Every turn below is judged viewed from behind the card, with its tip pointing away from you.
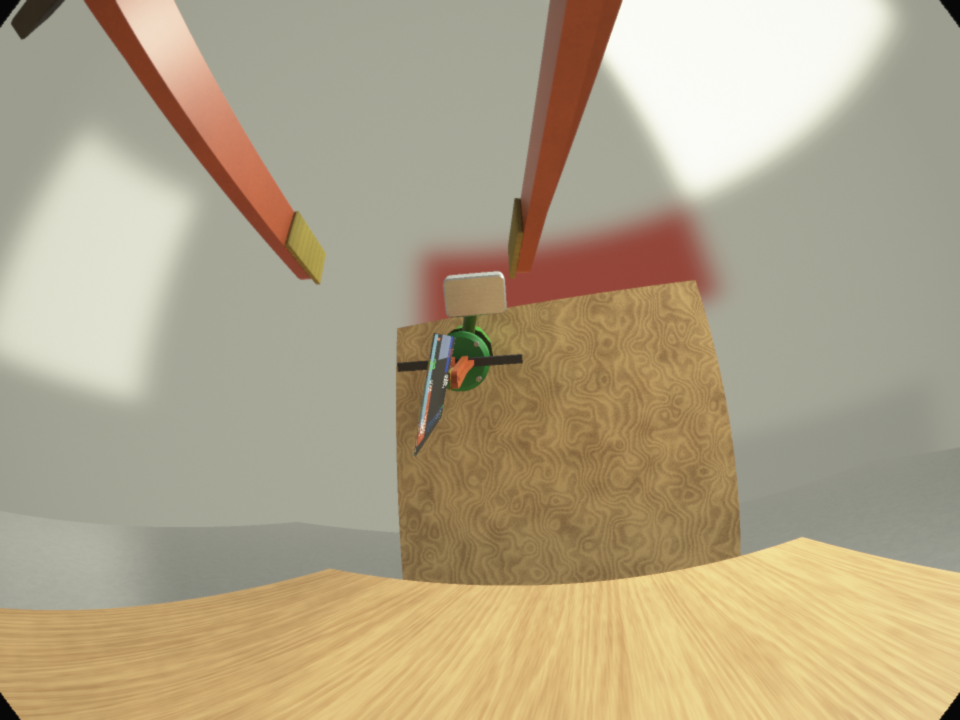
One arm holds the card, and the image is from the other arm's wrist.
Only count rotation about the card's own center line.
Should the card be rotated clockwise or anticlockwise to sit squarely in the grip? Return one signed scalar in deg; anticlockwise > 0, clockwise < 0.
-14
